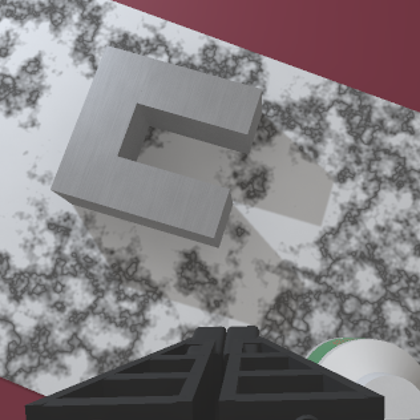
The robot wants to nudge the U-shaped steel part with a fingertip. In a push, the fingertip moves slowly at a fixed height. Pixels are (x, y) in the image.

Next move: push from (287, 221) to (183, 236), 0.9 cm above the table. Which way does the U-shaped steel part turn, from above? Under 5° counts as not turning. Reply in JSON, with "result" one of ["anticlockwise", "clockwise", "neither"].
{"result": "clockwise"}

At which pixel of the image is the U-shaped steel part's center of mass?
(155, 146)
